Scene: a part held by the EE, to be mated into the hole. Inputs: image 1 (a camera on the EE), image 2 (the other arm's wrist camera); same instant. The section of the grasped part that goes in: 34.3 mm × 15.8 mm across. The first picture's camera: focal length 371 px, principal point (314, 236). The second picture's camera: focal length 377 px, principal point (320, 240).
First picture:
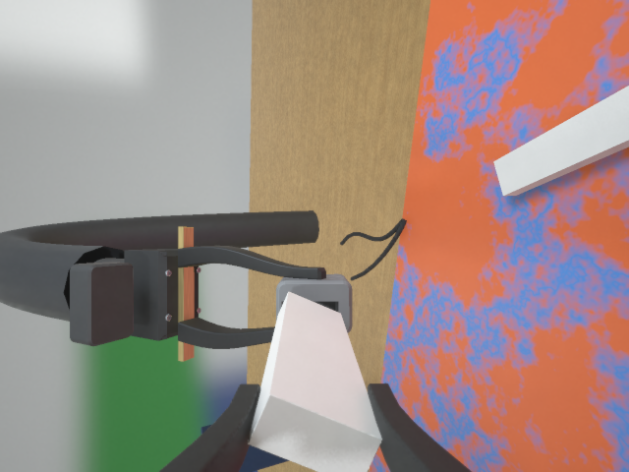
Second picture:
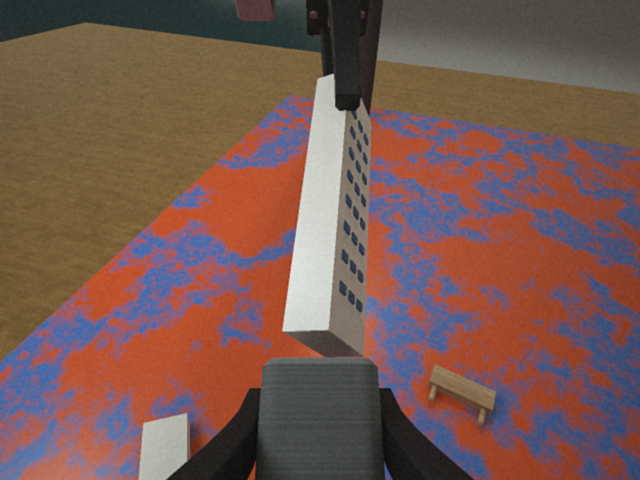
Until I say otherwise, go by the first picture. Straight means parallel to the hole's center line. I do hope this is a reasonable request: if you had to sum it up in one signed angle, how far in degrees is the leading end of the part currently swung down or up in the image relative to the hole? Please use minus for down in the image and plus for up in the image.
+5°
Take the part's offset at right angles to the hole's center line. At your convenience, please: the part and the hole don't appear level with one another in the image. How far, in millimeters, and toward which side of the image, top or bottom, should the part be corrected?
Toward the bottom, 2 mm
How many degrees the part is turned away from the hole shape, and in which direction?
24° clockwise
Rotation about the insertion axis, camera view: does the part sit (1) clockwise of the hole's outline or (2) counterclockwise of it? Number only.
1
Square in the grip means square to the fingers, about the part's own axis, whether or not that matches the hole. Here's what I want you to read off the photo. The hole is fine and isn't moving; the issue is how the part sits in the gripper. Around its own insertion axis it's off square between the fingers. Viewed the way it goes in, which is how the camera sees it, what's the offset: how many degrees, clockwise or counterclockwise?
24 degrees clockwise
